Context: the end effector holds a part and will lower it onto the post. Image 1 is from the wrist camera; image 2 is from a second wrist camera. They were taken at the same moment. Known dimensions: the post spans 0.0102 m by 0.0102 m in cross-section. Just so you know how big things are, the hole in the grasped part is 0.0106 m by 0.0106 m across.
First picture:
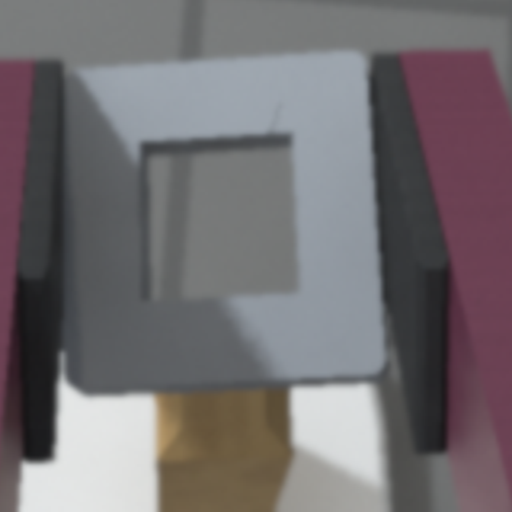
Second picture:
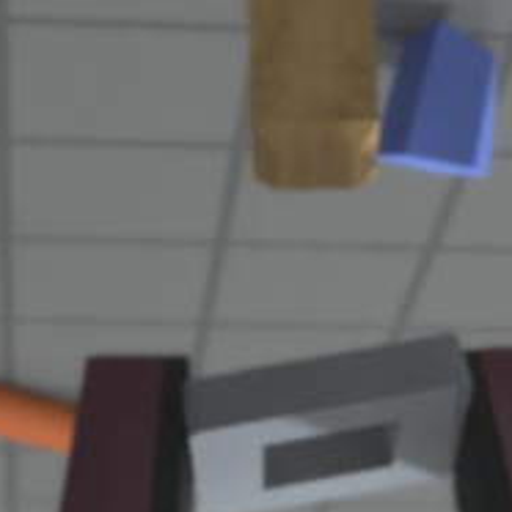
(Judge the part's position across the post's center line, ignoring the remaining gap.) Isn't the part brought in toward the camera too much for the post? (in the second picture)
No
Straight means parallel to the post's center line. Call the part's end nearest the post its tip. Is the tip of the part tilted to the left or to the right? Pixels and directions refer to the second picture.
The tip is tilted to the left.
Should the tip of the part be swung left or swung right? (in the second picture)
It should be swung right.
